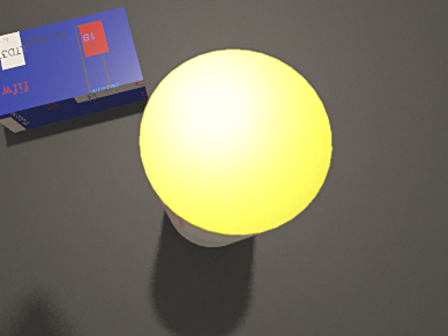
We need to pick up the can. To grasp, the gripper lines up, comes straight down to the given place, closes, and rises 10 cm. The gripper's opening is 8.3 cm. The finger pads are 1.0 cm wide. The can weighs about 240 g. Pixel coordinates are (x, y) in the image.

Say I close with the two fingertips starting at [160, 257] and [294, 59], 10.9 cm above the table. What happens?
It's held firmly, and lifts cleanly.
